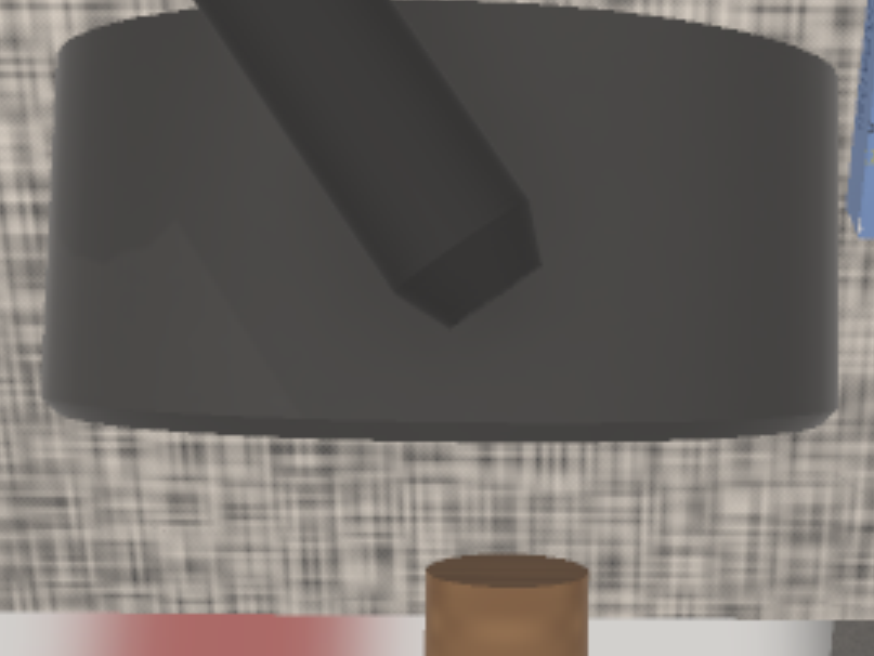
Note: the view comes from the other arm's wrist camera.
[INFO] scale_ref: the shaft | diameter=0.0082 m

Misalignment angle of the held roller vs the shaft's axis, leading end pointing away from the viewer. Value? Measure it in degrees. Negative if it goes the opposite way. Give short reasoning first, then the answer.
If it were straight, the held roller would be seen about 84° from end-on
It's seen about 87° from end-on
Its back end leans 87 - 84 = 3° away from the viewer, so its leading end points toward the viewer
Answer: -3
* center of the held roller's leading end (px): (446, 412)
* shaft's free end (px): (507, 569)
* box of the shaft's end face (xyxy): [426, 553, 588, 587]
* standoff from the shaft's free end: 7.9 mm
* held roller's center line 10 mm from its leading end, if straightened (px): (450, 213)
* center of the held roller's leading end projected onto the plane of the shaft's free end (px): (442, 570)
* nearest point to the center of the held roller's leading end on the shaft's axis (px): (510, 412)
